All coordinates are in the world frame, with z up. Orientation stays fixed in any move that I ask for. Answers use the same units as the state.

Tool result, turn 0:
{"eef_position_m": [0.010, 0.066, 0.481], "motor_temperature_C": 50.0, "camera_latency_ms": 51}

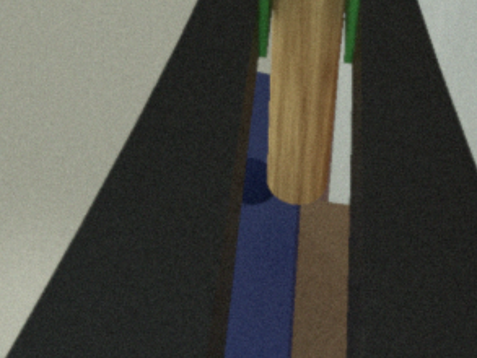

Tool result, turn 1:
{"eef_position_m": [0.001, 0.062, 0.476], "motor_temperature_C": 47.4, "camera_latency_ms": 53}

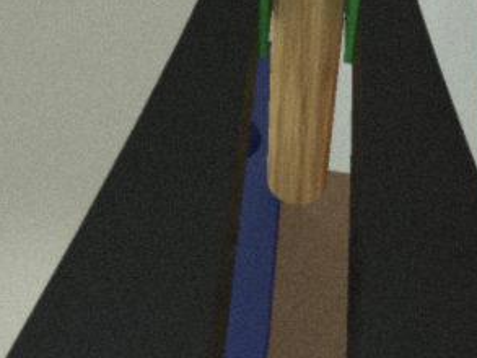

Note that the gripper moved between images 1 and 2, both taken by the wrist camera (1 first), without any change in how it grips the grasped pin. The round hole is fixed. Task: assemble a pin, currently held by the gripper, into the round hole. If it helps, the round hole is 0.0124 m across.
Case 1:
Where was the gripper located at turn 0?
[0.010, 0.066, 0.481]

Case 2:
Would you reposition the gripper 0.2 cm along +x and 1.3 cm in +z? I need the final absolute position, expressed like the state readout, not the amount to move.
[0.003, 0.062, 0.489]
